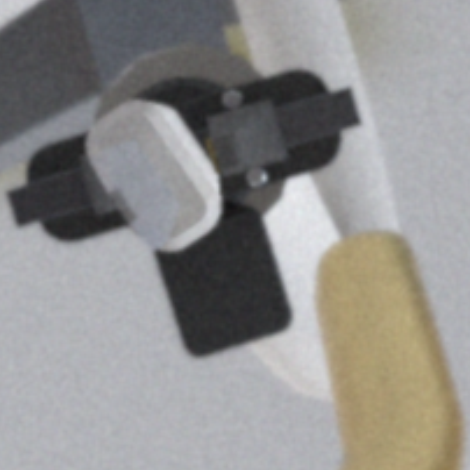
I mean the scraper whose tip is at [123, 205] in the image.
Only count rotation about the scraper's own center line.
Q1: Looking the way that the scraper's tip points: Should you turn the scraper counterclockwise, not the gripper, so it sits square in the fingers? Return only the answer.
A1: yes
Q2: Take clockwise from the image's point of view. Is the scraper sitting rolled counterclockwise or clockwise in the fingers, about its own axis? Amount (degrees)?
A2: counterclockwise, 17.7°
